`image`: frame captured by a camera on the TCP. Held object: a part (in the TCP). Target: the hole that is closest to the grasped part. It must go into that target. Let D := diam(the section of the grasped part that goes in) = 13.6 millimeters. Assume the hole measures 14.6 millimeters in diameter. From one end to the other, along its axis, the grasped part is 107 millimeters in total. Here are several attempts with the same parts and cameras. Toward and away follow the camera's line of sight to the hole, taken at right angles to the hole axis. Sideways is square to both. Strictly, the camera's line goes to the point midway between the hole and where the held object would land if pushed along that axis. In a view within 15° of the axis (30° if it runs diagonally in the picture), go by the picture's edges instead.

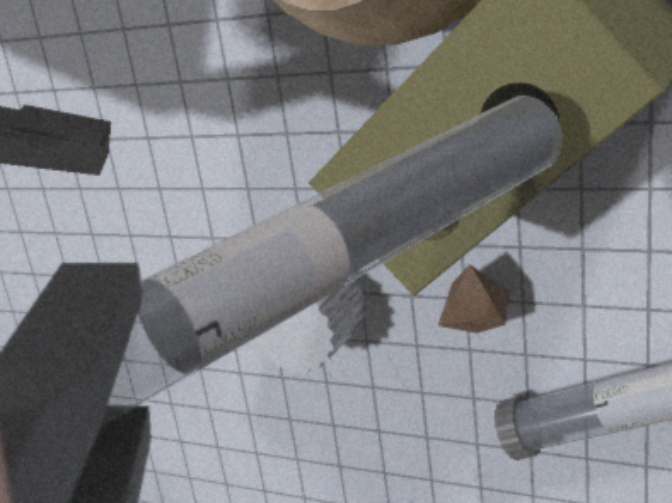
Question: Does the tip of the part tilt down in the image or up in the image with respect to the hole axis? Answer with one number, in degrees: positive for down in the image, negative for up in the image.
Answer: -6
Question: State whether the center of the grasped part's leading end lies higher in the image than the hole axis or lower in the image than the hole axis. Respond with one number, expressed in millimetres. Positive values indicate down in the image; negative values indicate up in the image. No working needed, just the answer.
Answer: 0.0
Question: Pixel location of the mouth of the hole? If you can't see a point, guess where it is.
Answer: (518, 123)
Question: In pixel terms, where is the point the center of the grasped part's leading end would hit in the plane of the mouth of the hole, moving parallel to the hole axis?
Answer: (537, 125)

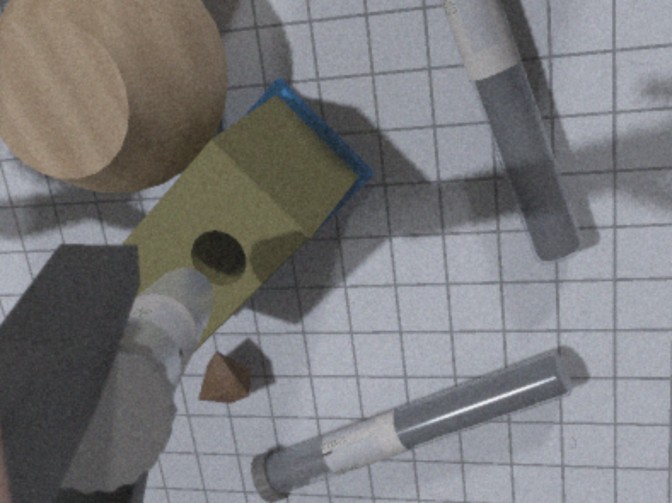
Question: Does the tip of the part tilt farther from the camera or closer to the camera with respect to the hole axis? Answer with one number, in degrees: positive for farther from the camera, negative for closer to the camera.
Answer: 25
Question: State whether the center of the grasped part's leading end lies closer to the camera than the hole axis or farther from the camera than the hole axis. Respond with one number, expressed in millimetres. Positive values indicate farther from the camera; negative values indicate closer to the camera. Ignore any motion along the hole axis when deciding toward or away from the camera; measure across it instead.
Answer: -2.3
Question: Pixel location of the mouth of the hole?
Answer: (218, 258)
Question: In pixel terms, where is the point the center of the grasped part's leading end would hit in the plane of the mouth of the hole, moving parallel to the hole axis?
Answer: (226, 254)

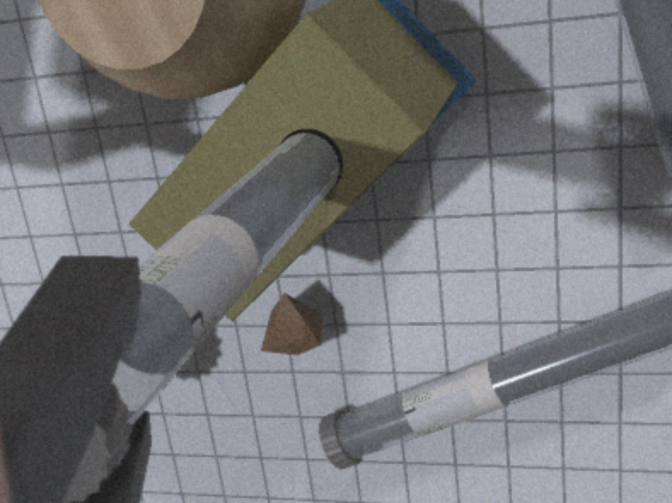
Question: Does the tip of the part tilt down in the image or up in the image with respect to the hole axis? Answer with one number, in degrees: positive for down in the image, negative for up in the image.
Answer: 0
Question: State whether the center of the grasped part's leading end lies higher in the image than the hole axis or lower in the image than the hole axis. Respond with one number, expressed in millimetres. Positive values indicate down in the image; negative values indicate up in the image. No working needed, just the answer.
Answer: 0.1
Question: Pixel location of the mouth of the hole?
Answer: (309, 163)
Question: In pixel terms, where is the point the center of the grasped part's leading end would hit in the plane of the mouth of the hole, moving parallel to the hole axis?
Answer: (309, 164)

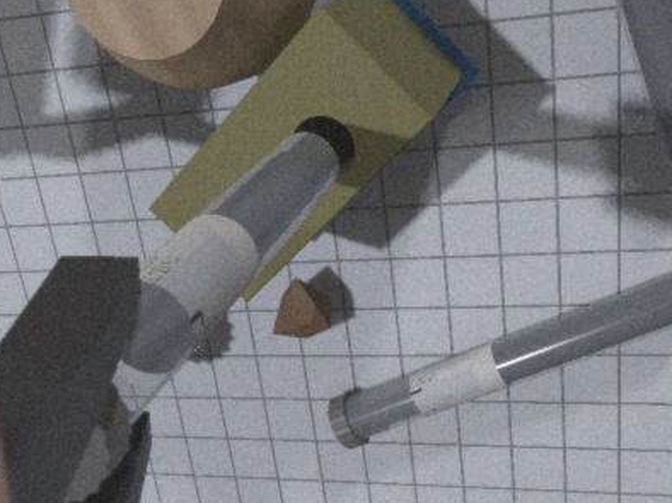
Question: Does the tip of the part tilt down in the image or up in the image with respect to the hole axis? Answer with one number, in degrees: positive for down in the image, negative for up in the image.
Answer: 0
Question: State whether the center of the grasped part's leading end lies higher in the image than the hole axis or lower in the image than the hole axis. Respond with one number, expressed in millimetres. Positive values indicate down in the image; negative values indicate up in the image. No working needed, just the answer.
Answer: 0.0
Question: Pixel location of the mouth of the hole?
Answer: (322, 149)
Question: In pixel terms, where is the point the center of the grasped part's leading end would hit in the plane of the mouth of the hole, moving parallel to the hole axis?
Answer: (322, 149)
